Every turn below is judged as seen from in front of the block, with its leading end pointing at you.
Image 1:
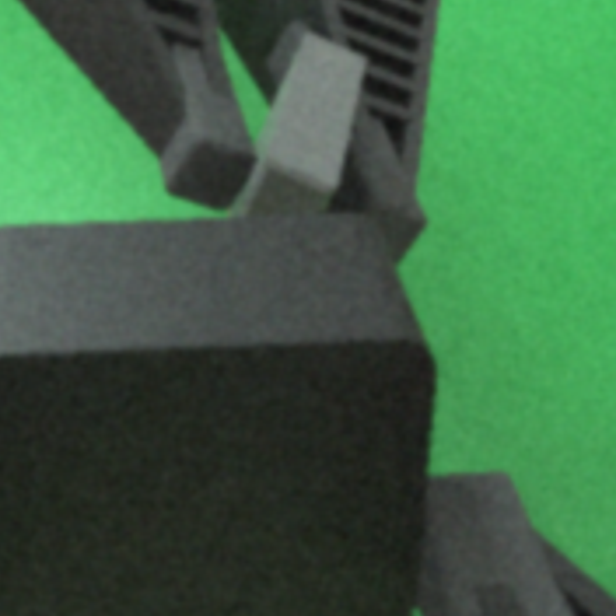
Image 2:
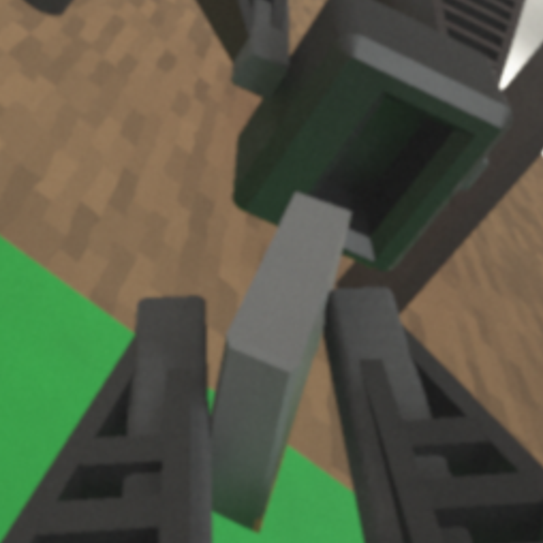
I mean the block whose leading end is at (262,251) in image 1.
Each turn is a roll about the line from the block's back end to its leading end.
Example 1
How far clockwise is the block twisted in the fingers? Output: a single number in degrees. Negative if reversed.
-10
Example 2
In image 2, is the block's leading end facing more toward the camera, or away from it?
Away
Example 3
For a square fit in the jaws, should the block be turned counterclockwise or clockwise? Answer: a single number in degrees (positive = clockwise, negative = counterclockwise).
+10
